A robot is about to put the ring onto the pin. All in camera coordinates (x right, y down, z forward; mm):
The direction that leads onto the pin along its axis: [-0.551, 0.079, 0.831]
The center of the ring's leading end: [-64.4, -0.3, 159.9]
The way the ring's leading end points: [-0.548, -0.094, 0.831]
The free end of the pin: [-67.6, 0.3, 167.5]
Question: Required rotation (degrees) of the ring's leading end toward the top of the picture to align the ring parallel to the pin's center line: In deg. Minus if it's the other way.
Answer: -10
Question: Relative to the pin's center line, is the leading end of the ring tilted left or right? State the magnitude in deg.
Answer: 0°
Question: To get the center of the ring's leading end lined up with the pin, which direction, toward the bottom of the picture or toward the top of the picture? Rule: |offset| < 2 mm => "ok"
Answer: ok
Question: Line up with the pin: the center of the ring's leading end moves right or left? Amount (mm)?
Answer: right, 1 mm
